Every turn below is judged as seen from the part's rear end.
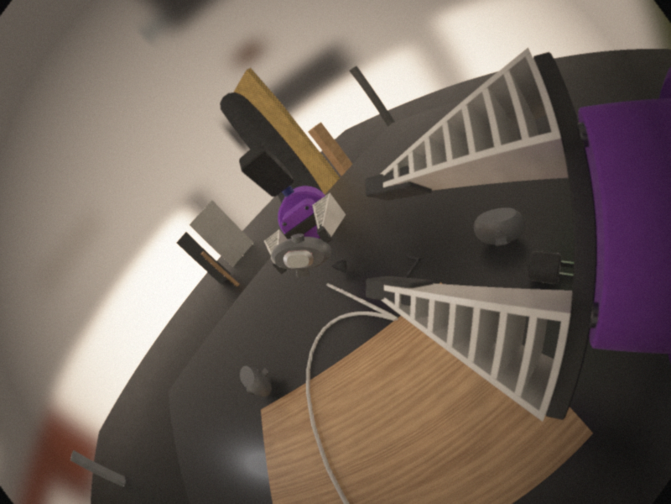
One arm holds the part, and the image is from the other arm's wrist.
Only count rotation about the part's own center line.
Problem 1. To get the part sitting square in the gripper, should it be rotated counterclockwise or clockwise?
Clockwise

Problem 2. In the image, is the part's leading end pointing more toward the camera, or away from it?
Toward
